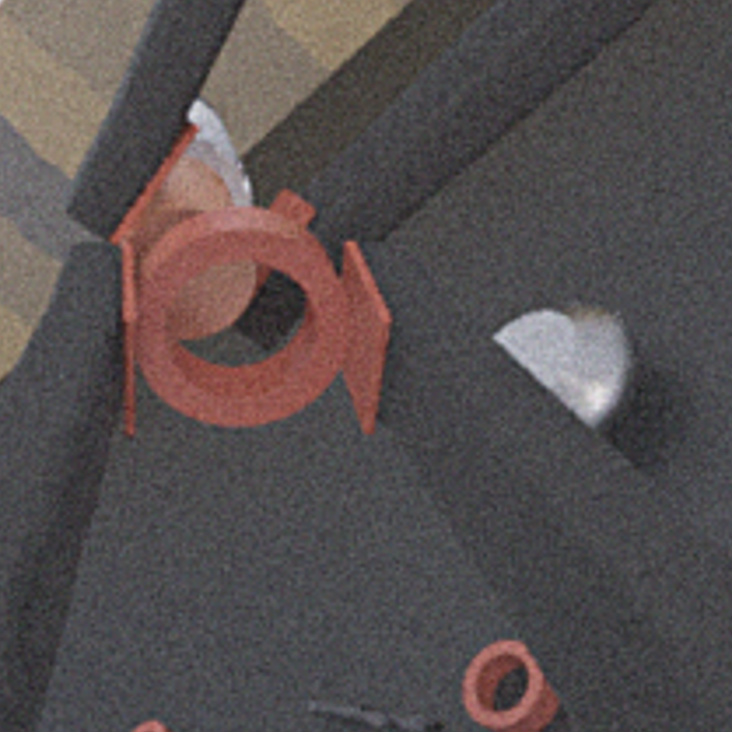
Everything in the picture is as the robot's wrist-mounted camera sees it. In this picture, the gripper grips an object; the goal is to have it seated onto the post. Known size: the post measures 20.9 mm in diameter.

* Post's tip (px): (186, 275)
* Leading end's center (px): (235, 303)
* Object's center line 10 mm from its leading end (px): (240, 331)
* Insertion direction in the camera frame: [0.01, -0.36, 0.93]
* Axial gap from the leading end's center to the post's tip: 0.0016 m
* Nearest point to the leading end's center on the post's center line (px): (186, 279)
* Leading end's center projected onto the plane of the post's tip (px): (234, 299)
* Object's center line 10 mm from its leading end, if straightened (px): (242, 328)
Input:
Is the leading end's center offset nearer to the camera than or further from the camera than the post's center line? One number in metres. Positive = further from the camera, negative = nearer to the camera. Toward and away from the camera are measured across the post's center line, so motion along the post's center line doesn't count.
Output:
0.0055
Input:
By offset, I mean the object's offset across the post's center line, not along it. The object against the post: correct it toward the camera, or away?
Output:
toward the camera
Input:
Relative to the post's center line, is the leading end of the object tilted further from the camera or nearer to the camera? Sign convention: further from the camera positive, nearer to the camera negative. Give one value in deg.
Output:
-2
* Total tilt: 3°
